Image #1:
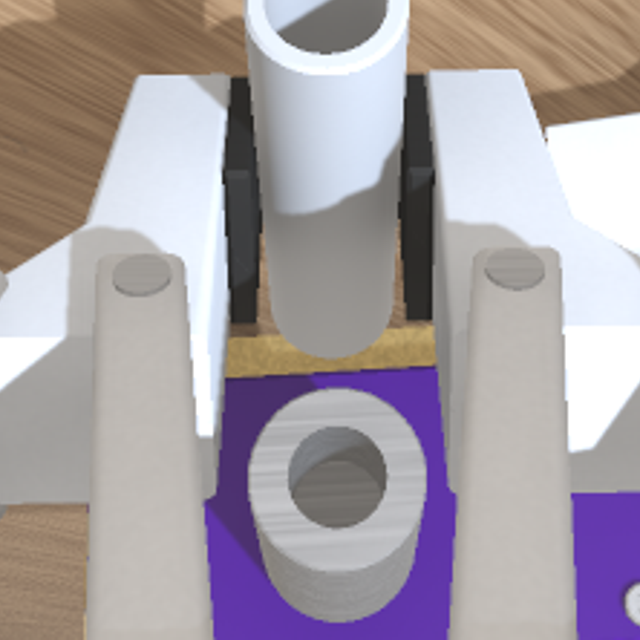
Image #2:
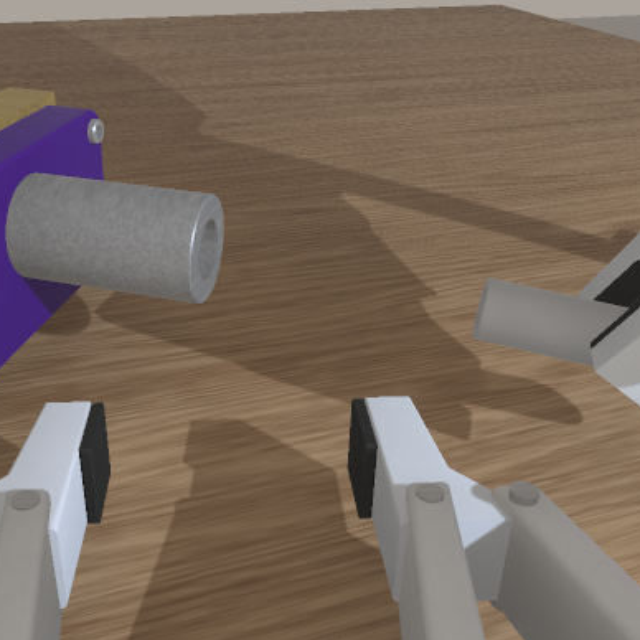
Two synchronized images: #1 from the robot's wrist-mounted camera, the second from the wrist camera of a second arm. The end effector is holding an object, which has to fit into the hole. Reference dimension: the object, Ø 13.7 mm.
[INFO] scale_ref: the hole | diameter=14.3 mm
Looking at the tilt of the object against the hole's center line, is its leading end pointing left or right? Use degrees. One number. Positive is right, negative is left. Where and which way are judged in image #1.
0

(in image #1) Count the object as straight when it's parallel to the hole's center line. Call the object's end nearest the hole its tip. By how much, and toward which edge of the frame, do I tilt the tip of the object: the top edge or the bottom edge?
5° toward the top edge

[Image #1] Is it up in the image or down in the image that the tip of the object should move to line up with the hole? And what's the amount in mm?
down, 5.1 mm

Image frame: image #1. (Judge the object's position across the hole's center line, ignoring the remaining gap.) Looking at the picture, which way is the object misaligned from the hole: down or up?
Up
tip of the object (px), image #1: (331, 299)
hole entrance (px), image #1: (337, 476)
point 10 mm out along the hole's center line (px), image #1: (337, 459)
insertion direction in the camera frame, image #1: [0.00, 0.52, 0.85]
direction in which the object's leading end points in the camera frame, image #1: [0.00, 0.59, 0.80]
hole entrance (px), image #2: (208, 249)
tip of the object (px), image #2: (480, 308)
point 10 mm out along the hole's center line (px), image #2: (249, 255)
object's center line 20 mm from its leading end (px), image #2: (575, 329)
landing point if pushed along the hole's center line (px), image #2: (208, 269)
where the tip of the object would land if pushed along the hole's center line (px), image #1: (335, 440)
